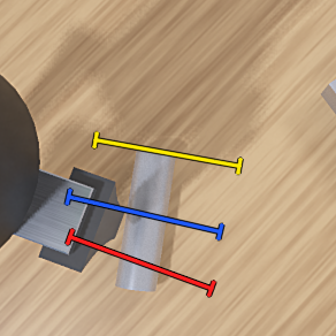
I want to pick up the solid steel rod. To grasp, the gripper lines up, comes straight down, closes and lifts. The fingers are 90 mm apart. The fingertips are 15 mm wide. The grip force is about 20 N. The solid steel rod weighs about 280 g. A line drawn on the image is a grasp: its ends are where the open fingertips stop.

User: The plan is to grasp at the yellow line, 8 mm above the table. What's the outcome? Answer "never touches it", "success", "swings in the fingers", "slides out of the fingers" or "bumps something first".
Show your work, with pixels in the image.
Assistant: Open fingertips: (95, 140) and (239, 166)
Way in: clear.
The fingers overlap it by 16 mm from their tips.
Width at the pads: 23 mm
Once gripped, the pads press on it head-on.
Weight: about 280 g
Center of mass: (146, 220), 39 mm horizontally from the middle of where it's gripped
The pads can hold that.
Answer: success
